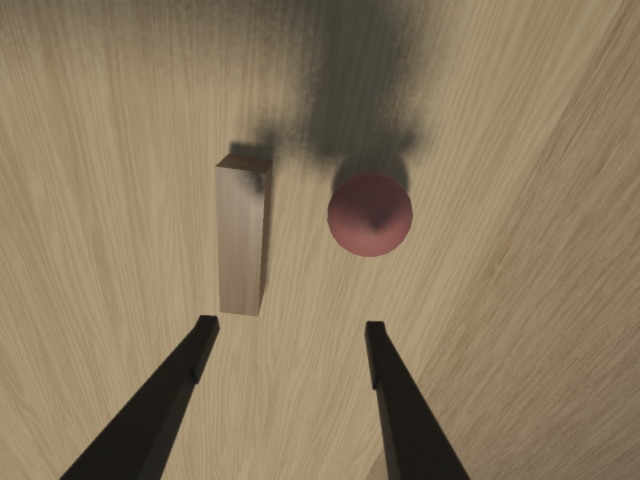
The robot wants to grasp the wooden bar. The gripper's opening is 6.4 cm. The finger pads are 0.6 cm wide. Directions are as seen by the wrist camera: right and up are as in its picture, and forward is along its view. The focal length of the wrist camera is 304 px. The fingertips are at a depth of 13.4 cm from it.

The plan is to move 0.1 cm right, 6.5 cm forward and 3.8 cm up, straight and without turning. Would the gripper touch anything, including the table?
Yes
